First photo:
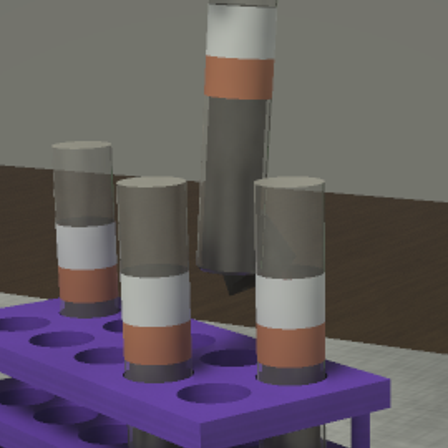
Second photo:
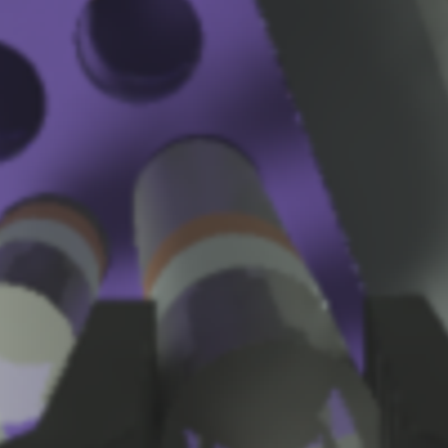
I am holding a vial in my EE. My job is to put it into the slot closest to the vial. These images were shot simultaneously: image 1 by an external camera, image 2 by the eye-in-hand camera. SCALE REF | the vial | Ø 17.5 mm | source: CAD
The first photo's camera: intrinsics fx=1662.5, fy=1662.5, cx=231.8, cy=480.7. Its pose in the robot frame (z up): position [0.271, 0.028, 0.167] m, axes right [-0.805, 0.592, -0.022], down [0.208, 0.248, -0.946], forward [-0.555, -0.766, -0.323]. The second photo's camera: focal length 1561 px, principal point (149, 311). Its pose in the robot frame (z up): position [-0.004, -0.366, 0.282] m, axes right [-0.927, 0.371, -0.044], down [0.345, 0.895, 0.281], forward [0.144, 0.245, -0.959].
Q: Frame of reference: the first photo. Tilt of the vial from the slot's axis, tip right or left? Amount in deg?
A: left, 4 degrees
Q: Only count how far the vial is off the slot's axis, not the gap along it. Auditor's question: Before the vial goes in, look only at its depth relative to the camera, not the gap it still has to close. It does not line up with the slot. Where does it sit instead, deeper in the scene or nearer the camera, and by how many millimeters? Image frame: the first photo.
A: Deeper in the scene, 3.8 mm
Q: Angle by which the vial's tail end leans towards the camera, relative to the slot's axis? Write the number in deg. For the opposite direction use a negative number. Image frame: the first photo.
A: -1
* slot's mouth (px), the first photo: (234, 357)
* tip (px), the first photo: (228, 269)
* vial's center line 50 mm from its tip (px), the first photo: (239, 77)
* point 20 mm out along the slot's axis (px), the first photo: (232, 284)
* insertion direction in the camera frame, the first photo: [0.02, 0.95, 0.32]
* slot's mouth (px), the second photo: (200, 195)
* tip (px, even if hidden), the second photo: (198, 203)
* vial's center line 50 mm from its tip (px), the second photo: (229, 305)
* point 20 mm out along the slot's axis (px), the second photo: (198, 226)
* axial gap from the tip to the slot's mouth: 23.2 mm
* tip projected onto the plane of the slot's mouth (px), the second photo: (200, 169)
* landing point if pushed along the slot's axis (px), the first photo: (230, 354)
